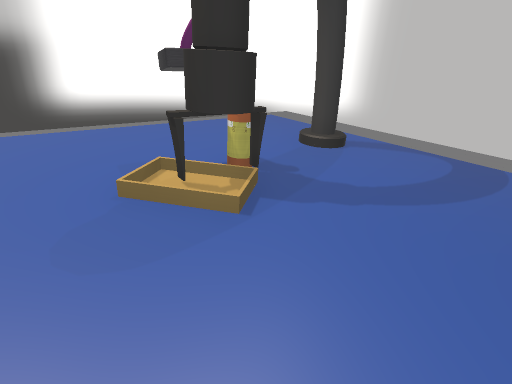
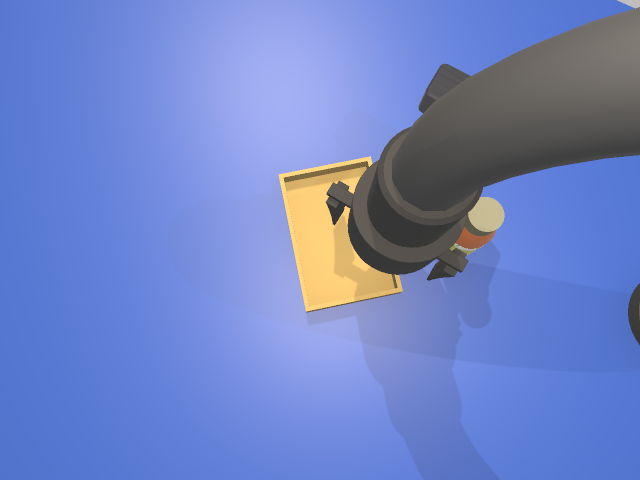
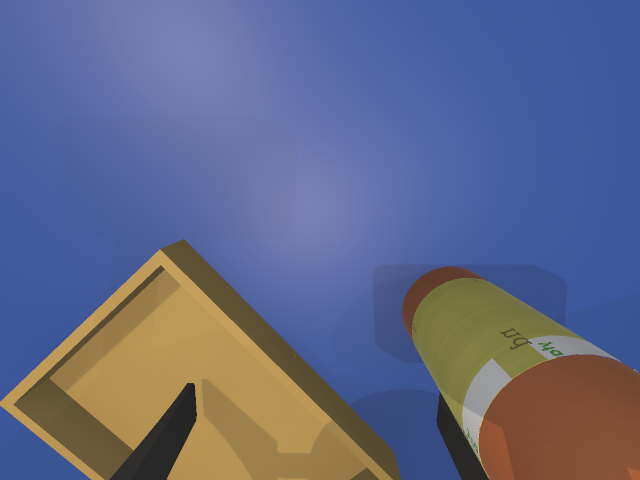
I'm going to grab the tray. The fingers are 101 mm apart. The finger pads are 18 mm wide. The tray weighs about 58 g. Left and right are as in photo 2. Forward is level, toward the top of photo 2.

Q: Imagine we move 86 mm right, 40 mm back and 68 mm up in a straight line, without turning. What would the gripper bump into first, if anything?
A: The bottle
